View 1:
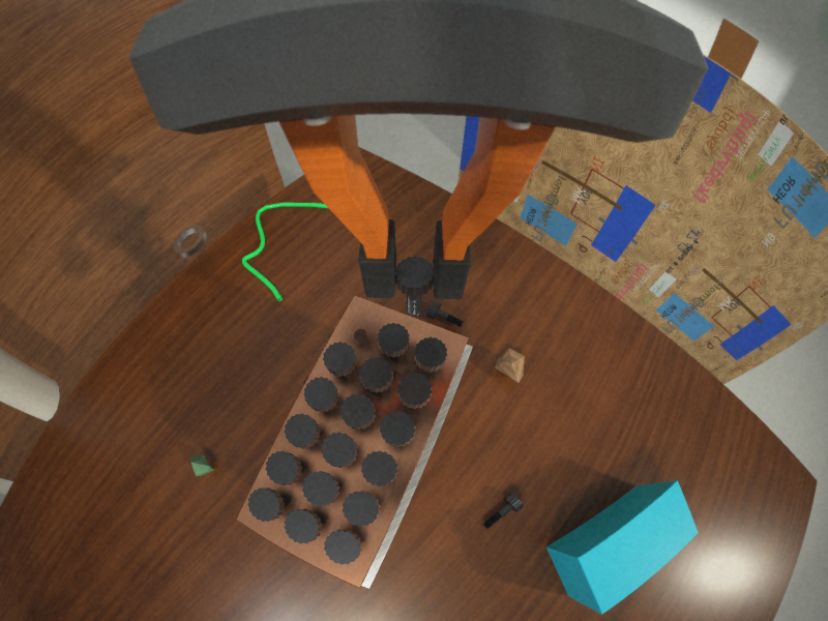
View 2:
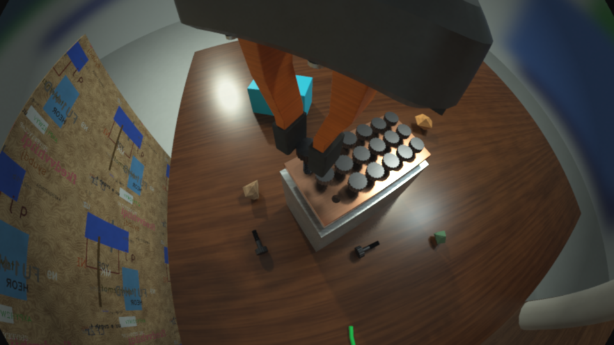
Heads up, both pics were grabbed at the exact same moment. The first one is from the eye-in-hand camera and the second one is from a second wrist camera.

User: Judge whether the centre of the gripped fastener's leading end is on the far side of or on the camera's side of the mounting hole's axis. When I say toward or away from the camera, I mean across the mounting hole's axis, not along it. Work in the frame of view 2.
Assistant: far side
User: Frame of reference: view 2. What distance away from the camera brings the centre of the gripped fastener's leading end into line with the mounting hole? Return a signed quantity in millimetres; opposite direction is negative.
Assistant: -8.7
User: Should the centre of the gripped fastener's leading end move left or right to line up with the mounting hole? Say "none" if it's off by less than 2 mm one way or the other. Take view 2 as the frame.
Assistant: right
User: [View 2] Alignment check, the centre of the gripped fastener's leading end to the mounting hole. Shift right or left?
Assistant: right
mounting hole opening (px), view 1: (360, 335)
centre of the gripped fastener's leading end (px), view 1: (413, 310)
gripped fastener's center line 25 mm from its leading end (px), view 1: (414, 277)
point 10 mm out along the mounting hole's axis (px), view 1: (358, 325)
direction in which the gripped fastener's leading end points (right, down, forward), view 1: [-0.01, 0.48, 0.87]
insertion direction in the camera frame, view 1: [-0.01, 0.48, 0.87]
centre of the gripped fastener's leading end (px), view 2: (307, 170)
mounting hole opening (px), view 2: (336, 198)
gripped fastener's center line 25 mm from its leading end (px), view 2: (307, 150)
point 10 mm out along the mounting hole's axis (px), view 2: (337, 193)
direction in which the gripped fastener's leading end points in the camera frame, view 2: [-0.01, 0.48, 0.87]
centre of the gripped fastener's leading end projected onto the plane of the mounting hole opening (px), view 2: (307, 183)
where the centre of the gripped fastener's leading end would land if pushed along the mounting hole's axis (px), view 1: (413, 330)
